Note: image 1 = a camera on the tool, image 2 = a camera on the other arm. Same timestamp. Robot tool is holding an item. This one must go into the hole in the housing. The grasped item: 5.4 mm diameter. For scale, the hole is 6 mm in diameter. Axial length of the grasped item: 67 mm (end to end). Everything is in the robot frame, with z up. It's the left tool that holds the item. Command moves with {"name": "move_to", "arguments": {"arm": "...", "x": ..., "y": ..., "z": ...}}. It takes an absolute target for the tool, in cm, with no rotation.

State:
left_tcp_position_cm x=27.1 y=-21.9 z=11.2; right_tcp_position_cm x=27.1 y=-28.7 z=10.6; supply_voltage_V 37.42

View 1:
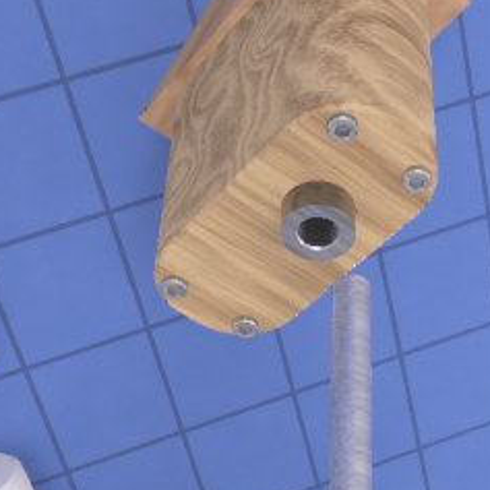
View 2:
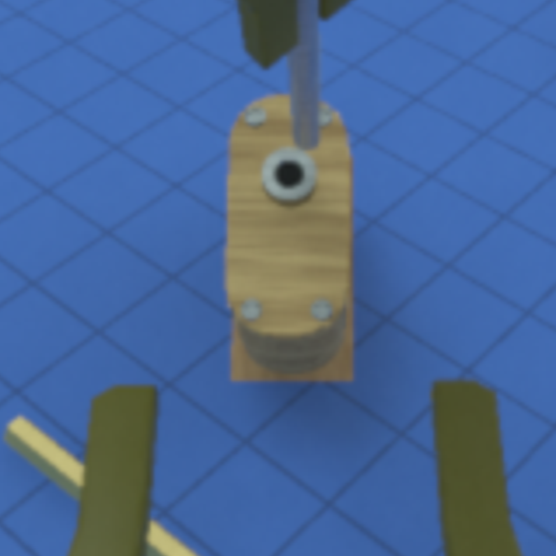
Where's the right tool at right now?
x=27.1 y=-28.7 z=10.6
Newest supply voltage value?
37.42 V
